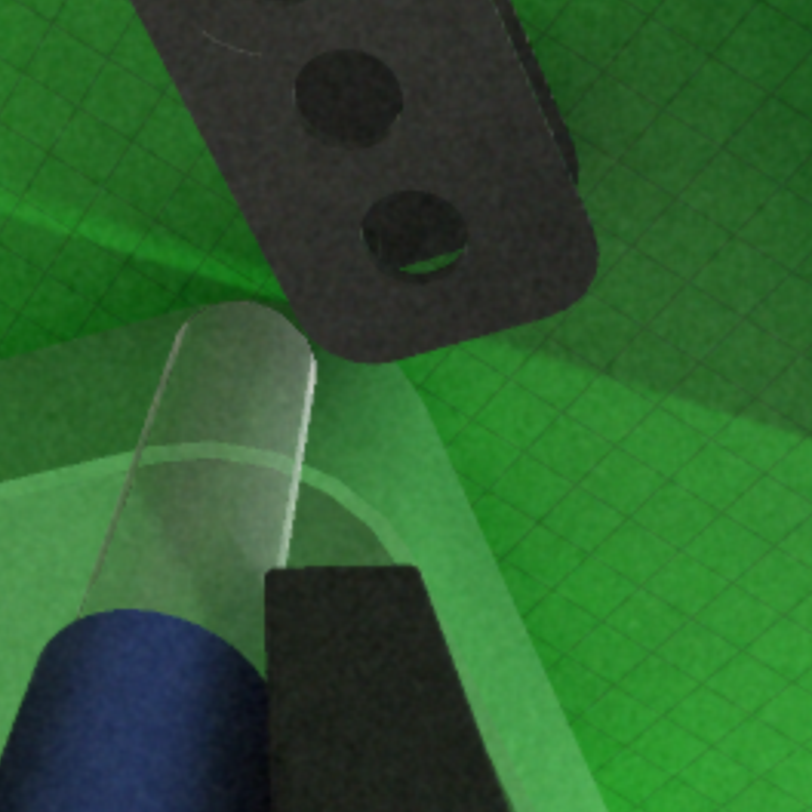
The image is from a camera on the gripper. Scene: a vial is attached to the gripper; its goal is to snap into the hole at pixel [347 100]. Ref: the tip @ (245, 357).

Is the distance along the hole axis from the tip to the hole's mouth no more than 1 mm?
no
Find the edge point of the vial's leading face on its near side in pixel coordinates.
(256, 303)
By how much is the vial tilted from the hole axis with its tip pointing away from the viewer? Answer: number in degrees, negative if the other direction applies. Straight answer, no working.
+1
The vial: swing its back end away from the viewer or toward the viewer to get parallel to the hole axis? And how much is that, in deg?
1° away
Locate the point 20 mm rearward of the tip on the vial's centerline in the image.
(197, 541)
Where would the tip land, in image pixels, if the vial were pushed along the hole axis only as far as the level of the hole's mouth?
(302, 134)
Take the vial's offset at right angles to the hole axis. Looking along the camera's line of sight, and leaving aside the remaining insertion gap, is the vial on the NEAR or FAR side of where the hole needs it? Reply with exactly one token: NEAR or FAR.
FAR
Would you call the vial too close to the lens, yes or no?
No
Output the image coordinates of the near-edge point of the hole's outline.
(358, 50)
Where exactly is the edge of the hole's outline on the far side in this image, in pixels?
(336, 148)
